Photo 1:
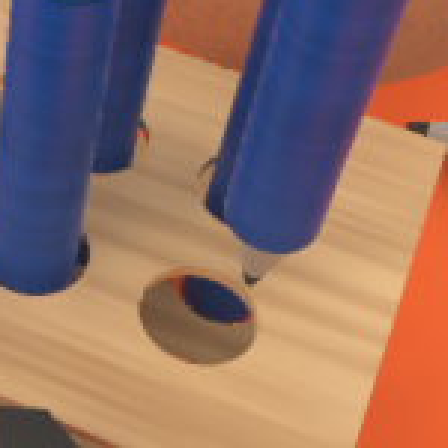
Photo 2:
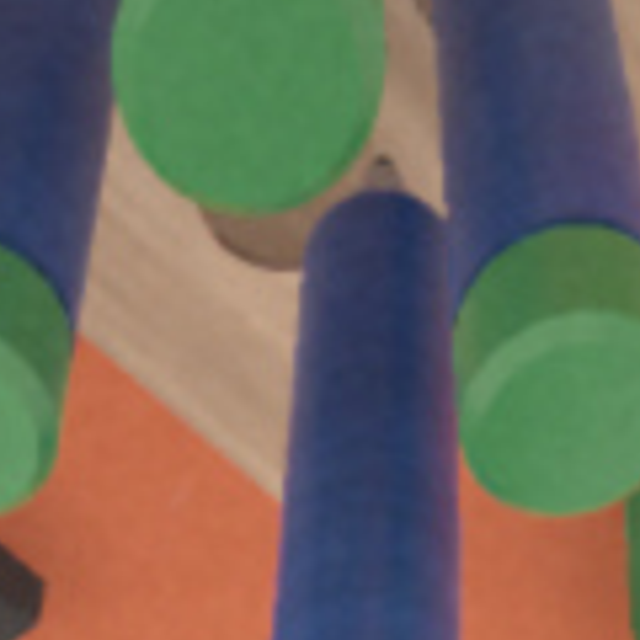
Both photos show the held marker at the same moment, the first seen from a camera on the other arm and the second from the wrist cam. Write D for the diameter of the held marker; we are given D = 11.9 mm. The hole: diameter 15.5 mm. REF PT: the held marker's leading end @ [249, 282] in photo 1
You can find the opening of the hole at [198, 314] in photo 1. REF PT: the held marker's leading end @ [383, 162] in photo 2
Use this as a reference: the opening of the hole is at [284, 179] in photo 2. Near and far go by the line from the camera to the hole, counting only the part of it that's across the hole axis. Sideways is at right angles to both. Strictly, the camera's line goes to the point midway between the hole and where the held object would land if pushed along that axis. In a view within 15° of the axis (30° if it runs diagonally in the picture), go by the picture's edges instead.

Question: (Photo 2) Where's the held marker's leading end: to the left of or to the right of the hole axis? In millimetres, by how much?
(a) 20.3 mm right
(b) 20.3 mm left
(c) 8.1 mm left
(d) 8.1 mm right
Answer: d
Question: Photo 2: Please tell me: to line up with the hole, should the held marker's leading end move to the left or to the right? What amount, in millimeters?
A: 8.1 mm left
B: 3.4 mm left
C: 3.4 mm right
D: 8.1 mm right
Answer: A
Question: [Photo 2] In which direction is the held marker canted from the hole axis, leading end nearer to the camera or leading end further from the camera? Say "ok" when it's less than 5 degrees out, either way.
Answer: ok
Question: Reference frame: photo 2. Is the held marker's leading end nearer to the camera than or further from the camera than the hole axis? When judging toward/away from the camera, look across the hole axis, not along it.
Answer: Nearer
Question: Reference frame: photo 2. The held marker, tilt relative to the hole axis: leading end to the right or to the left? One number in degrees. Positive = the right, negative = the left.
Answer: 2
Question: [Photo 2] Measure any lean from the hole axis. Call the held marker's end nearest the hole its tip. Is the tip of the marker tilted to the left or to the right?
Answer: The tip is tilted to the right.
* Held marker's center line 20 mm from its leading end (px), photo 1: [281, 187]
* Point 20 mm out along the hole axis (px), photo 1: [228, 217]
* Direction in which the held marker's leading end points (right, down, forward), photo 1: [-0.02, 0.64, 0.77]
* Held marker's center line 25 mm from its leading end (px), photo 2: [376, 350]
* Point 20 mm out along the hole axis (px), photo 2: [278, 318]
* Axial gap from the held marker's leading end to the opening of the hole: 1.2 mm
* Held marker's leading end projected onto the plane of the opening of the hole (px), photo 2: [383, 154]
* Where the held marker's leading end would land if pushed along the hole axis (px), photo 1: [247, 287]
